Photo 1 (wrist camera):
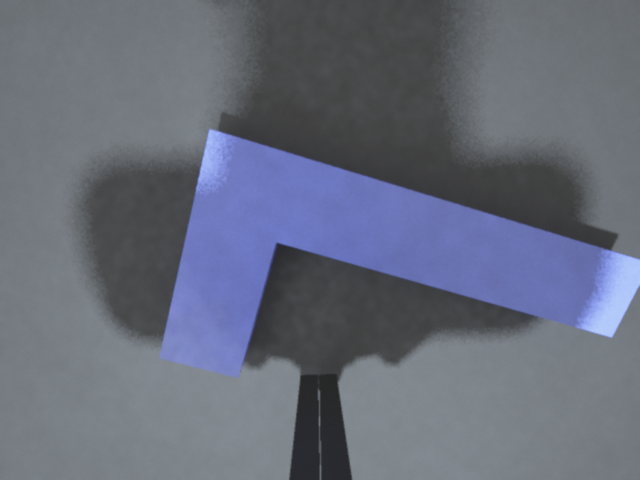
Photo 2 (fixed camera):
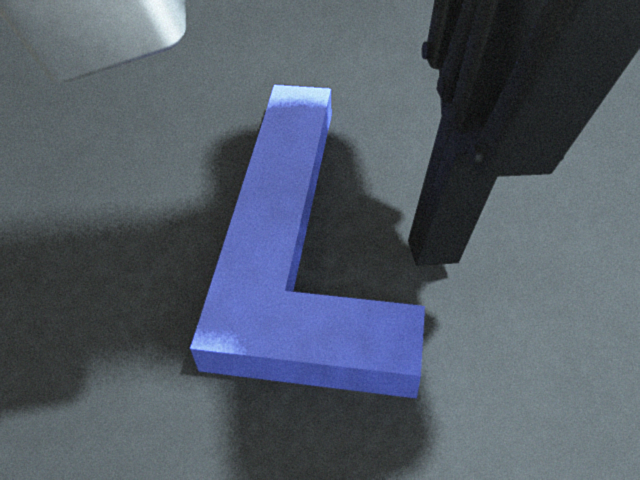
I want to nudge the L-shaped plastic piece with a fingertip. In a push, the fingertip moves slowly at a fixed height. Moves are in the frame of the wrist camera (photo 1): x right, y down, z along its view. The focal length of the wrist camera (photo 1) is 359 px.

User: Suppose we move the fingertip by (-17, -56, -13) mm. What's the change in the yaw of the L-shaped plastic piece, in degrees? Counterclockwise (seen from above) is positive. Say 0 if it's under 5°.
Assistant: -20
